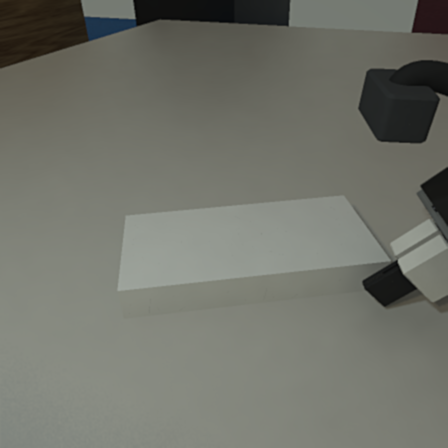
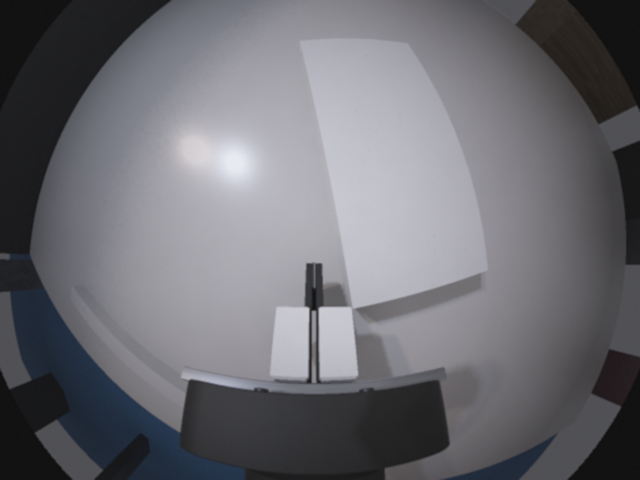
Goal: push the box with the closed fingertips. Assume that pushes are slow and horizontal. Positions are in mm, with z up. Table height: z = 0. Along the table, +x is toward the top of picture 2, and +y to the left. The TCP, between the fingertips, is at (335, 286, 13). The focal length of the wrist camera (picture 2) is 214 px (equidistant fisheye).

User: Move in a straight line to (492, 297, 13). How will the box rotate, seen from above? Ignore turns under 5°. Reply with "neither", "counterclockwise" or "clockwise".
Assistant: neither

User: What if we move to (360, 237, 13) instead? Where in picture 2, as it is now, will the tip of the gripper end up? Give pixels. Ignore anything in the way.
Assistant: (399, 230)

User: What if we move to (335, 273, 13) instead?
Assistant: (337, 275)
